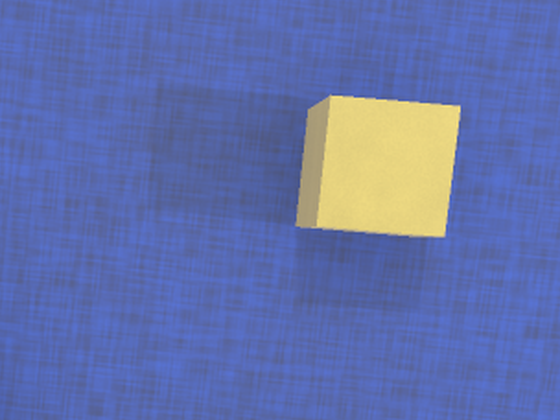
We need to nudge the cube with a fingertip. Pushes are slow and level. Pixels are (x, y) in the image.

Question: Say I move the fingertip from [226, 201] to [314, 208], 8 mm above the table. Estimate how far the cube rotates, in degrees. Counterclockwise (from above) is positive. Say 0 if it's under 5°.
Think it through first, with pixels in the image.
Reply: In the image, it goes mostly right.
The center of mass is at [372, 170]. Projected to the push's height, it's at [364, 172].
The push's line passes below the center of mass.
Pushing right, below the center of mass, turns it counterclockwise.
Answer: 17
